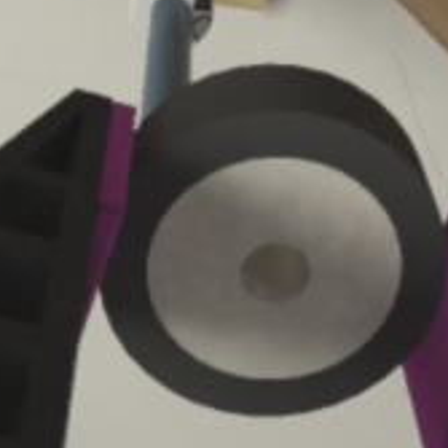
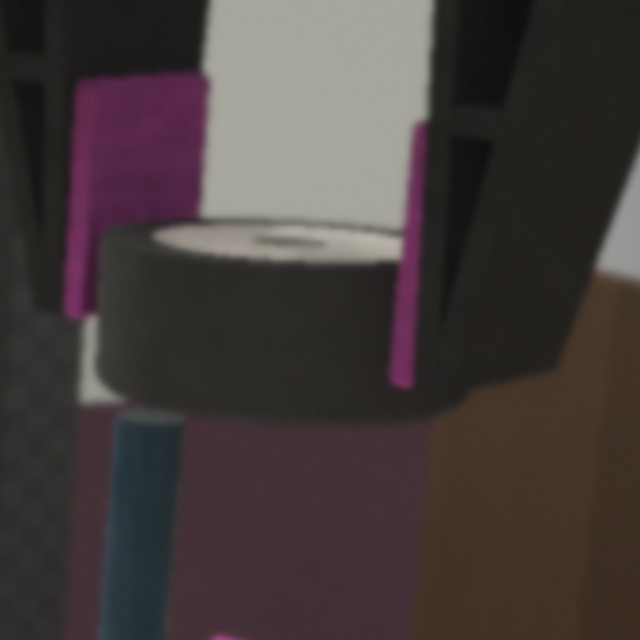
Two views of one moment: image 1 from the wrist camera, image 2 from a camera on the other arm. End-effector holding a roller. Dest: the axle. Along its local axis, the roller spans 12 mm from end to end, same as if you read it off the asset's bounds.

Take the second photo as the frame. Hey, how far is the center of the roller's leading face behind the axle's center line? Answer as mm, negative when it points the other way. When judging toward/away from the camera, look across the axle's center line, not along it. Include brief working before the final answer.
The second photo: leading end at [278, 391], axle at [150, 416]
The first photo: leading end at [270, 210], axle at [160, 206]
Let g be the gap along the axis, d the offset away from the second photo's camera, and s the offset to the right in the second photo
s ≈ 10.5 mm
In the second photo it looks 2.9 mm out along the axis: 0.98 g + 0.21 d - 0.01 s = 2.9
In the first photo it looks -0.2 mm out along the axis: 0.45 g - 0.83 d - 0.34 s = -0.2
Solving: g = 3.5 mm, d = -2.1 mm
Answer: -2.1
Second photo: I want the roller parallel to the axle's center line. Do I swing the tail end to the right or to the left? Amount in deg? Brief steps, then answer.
Leading end at [278, 391]
10 mm back along its center line: [287, 272]
If it were straight, that would be at [289, 272]
The difference has a component of 2.2 px to the left
At about 12.25 px/mm, that's 2.2 / 12.25 = 0.2 mm
Its tail end leans asin(0.2 / 10) = 1° that way, so its leading end points to the right
Answer: Right, 1°
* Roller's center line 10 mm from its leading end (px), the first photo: [274, 259]
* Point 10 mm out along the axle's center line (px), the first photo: [158, 255]
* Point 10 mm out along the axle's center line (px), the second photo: [159, 300]
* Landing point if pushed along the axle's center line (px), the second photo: [275, 431]
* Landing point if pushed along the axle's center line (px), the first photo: [268, 194]
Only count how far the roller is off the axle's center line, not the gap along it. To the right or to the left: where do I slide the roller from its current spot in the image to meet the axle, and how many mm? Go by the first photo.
To the left, 10.7 mm
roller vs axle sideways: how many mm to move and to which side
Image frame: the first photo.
10.7 mm, left
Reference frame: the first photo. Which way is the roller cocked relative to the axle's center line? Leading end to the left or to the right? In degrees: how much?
Right, 1°
